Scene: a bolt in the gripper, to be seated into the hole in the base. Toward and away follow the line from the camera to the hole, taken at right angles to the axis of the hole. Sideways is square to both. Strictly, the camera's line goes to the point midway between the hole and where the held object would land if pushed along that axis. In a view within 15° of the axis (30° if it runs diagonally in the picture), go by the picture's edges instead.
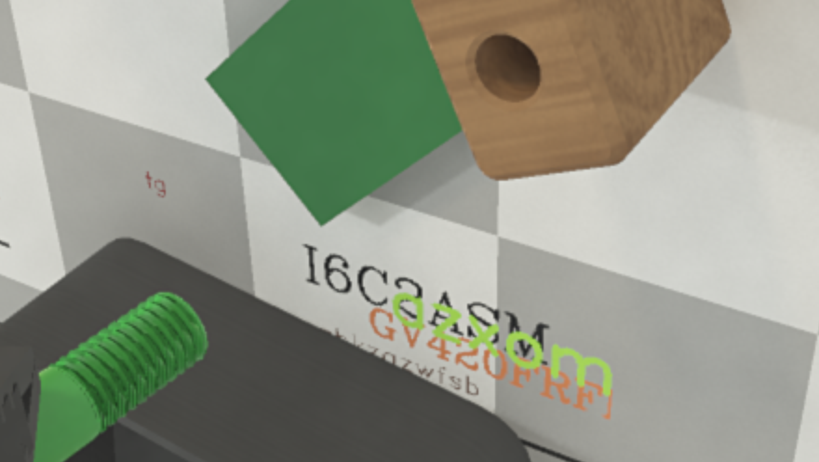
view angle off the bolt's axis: 59°
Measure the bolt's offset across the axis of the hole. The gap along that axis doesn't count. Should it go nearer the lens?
Yes
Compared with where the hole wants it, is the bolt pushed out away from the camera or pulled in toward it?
Pushed out
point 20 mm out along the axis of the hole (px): [426, 141]
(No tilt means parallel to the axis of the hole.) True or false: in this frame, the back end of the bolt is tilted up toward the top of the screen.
True
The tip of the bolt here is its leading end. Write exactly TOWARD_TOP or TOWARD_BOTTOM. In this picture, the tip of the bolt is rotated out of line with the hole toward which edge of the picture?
TOWARD_BOTTOM
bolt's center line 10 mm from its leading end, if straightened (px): [112, 383]
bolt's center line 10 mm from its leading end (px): [104, 379]
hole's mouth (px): [504, 71]
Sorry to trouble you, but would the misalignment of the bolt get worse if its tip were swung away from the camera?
No
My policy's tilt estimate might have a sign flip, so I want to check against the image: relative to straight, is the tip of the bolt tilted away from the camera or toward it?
The tip is tilted toward the camera.
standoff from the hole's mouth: 61.6 mm
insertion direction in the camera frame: [0.53, -0.49, 0.69]
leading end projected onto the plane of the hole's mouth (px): [478, 68]
